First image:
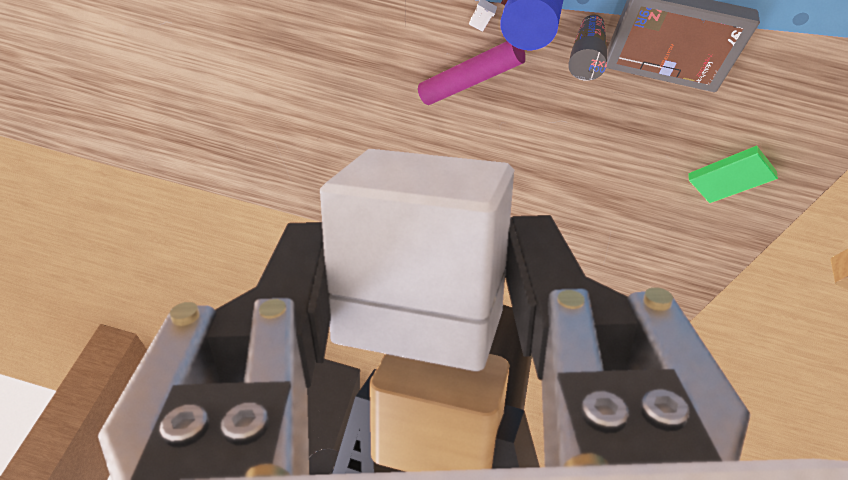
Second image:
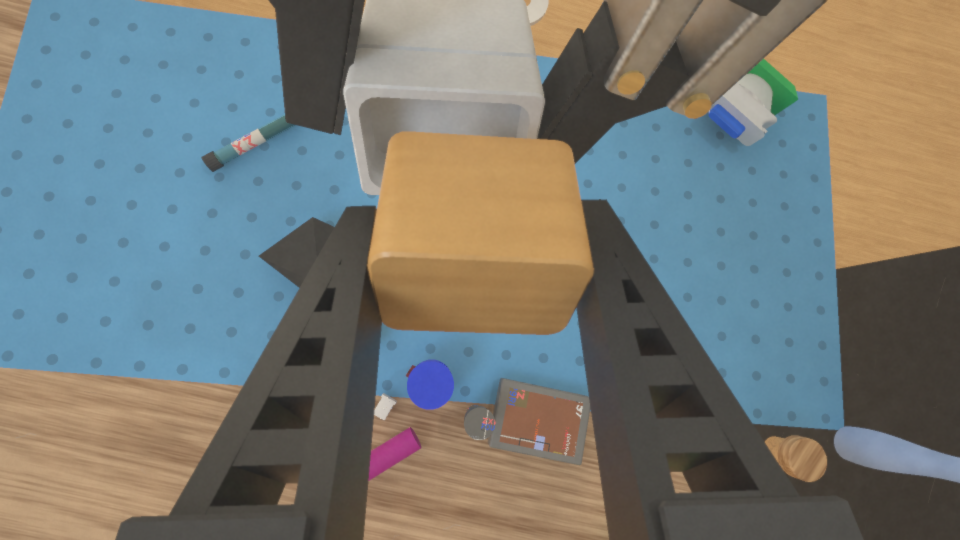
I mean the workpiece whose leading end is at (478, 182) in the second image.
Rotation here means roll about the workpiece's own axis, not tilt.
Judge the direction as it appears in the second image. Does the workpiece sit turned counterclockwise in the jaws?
No
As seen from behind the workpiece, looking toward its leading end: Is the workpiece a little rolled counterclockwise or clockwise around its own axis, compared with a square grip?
Clockwise
